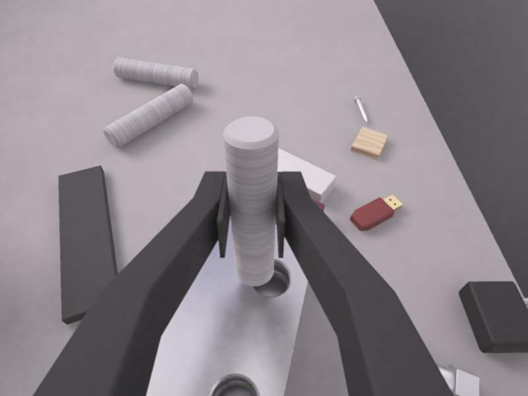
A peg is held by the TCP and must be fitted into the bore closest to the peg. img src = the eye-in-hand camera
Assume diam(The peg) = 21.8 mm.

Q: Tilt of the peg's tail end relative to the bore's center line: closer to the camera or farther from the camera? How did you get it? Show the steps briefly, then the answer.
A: If it were straight, the peg would be seen about 28° from end-on
It's seen about 35° from end-on
Its tail end leans 35 - 28 = 7° farther from the camera, so its tip points closer to the camera
Final answer: farther
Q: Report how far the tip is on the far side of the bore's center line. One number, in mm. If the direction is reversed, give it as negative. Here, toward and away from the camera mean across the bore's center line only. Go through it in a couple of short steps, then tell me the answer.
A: Tip at (254, 271), bore at (270, 277)
Gap along the axis ≈ 14.3 mm
Pushed straight in, it lands at (255, 282)
Its miss has a component of 5.6 px closer to the camera
Scale that way ≈ 1.52 px/mm
Offset = 5.6 / 1.52 = 3.7 mm
Final answer: -3.7
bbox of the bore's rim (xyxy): [251, 260, 290, 295]
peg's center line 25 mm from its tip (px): (253, 243)
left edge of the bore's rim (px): (250, 277)
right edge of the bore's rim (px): (290, 277)
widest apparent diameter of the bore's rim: 39 px
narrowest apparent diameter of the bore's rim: 36 px
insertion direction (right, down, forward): [0.00, 0.64, 0.77]
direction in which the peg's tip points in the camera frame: [0.00, 0.73, 0.69]
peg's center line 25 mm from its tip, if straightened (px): (253, 248)
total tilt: 7°
